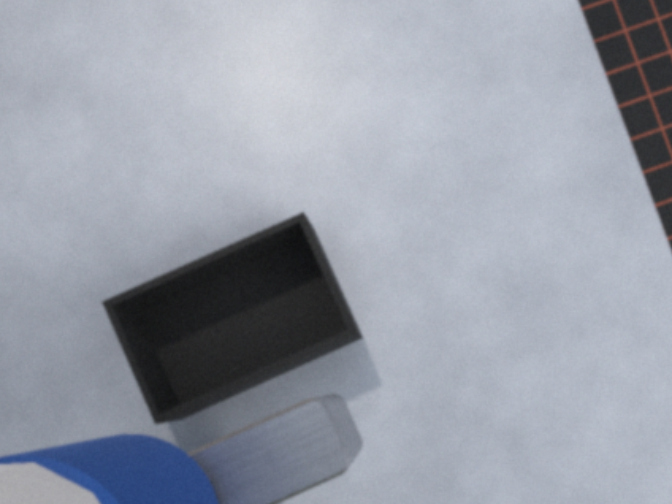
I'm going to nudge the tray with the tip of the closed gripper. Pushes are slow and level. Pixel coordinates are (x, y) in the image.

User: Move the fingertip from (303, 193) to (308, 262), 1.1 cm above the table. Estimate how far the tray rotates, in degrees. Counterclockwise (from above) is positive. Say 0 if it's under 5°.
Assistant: -18
